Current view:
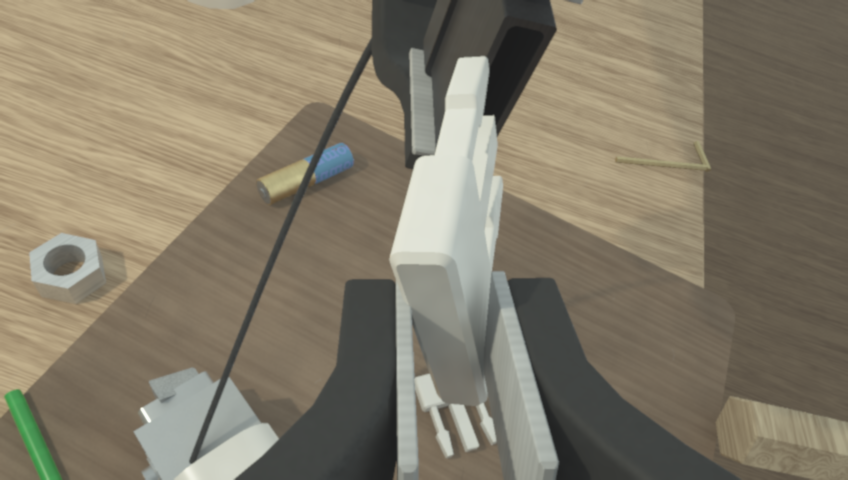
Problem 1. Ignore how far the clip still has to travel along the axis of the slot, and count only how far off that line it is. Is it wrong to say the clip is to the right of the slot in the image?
Yes

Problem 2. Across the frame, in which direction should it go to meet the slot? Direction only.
right

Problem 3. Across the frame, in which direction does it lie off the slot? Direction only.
left

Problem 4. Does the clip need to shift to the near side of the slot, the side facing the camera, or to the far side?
near

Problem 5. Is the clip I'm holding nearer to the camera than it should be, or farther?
It's farther than it should be.

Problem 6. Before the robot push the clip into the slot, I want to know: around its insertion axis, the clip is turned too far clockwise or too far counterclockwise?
Too far counterclockwise

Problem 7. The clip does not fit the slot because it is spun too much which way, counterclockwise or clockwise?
counterclockwise

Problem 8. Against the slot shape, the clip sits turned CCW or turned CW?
CCW

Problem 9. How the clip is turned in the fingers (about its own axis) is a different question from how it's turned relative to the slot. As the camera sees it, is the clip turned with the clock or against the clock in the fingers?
against

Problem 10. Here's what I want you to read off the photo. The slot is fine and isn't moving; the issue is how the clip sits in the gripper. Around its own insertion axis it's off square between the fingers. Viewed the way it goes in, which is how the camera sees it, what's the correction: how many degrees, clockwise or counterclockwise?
13 degrees clockwise

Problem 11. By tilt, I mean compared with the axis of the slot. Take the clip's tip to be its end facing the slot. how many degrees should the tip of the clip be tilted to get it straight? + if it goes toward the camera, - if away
+8°

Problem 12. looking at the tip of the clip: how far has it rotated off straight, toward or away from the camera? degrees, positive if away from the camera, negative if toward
+8°

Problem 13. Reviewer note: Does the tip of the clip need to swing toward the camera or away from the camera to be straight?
The tip needs to swing 8° toward the camera.

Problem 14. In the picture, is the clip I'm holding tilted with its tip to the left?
No

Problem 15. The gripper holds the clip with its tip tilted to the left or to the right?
The tip is tilted to the right.

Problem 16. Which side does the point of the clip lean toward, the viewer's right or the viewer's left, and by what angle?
The viewer's right, 11°
